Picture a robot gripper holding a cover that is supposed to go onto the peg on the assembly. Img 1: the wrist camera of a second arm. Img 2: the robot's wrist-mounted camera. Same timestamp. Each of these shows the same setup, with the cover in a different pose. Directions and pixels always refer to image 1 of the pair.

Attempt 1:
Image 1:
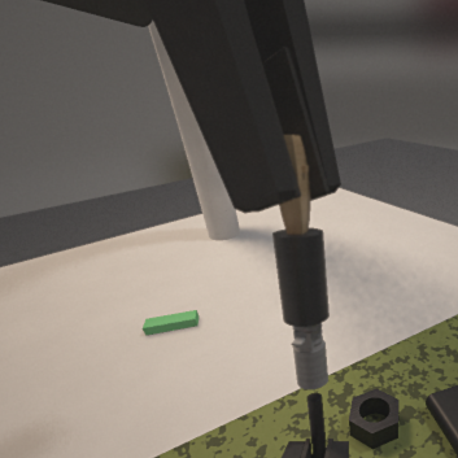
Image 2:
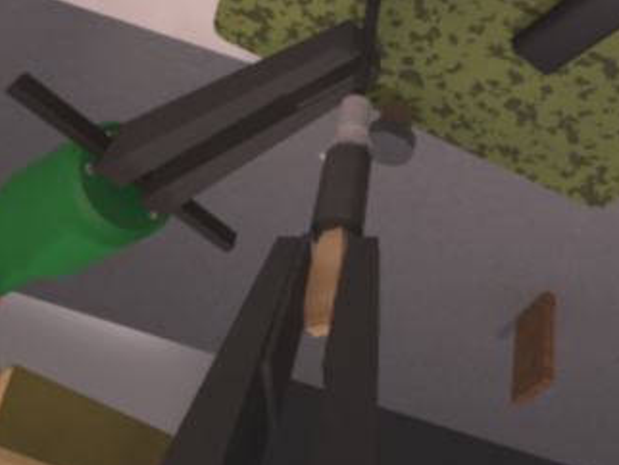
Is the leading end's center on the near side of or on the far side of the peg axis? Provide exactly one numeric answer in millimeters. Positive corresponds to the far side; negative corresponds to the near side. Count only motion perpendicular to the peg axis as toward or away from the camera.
0.0
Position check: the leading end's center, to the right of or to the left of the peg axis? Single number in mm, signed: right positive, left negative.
0.0
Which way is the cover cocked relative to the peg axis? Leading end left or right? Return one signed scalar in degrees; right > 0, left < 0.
0
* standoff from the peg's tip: 6.5 mm

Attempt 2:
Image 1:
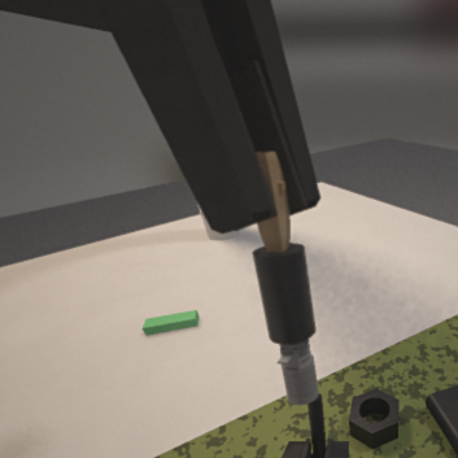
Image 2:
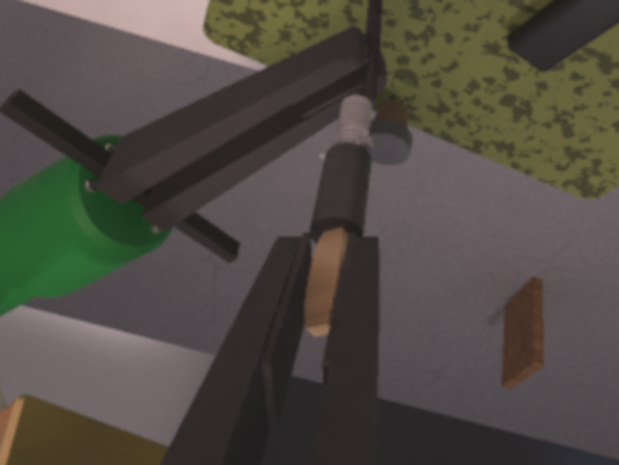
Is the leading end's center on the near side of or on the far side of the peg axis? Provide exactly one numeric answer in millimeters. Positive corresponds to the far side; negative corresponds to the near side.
-1.7
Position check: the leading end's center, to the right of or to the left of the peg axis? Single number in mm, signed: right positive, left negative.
-3.6
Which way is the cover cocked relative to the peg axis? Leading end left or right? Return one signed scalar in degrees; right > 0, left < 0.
2
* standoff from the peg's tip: 2.6 mm
